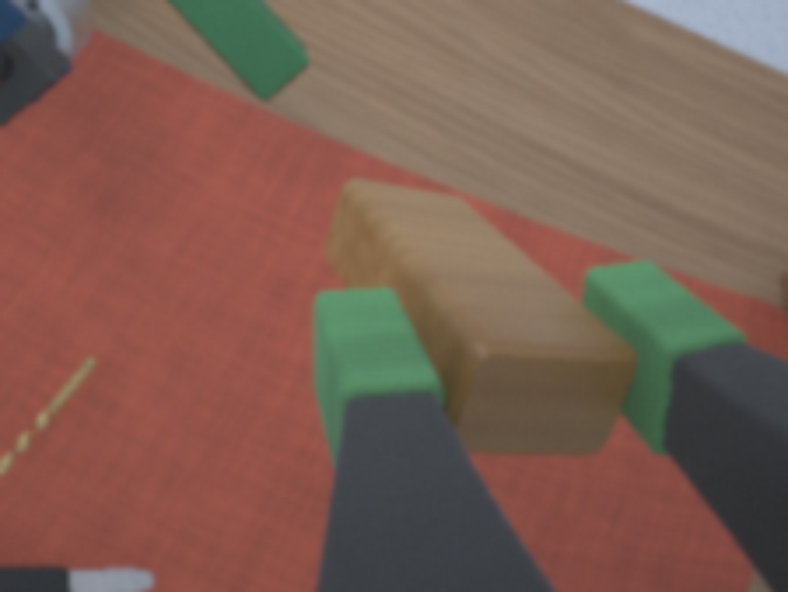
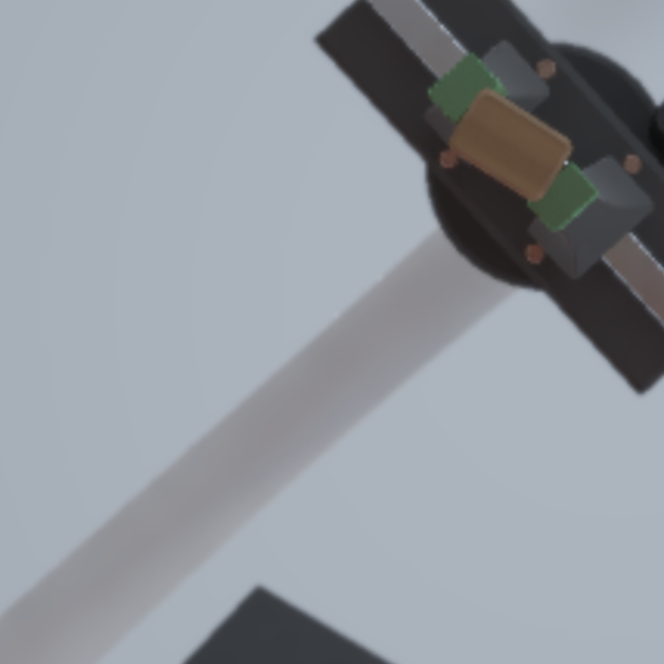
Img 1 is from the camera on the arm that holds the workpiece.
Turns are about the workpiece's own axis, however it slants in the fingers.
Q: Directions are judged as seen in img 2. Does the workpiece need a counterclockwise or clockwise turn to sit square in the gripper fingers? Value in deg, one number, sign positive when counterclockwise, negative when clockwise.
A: -15

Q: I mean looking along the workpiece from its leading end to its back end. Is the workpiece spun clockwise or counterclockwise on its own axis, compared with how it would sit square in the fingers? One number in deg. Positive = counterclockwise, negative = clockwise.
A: 15

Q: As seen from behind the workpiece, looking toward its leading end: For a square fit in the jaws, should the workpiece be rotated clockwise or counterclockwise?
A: Counterclockwise

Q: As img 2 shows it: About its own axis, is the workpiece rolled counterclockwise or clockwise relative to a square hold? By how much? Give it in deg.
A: 15° counterclockwise
